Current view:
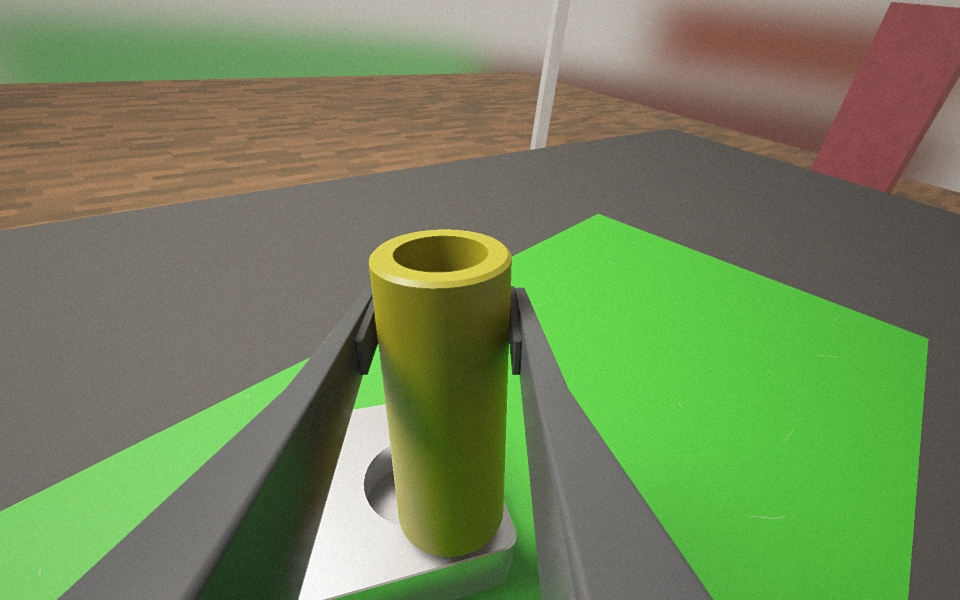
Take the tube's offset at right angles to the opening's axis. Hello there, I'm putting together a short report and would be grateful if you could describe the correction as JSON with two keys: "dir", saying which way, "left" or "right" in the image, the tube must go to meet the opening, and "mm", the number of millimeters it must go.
{"dir": "left", "mm": 13.2}

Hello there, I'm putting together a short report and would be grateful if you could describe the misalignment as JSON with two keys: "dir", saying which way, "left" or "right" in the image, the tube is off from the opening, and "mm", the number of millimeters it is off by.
{"dir": "right", "mm": 13.2}

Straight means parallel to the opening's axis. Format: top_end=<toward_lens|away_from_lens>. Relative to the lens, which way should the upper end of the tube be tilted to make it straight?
top_end=toward_lens

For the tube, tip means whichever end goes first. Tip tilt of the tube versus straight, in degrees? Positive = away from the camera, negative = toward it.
-5°

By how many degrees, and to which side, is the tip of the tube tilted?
6° to the right

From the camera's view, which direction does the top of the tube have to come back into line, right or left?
Right

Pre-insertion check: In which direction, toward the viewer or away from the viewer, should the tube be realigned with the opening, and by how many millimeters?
Away from the viewer, 12.3 mm

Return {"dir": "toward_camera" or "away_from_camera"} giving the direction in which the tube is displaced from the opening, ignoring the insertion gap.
{"dir": "toward_camera"}
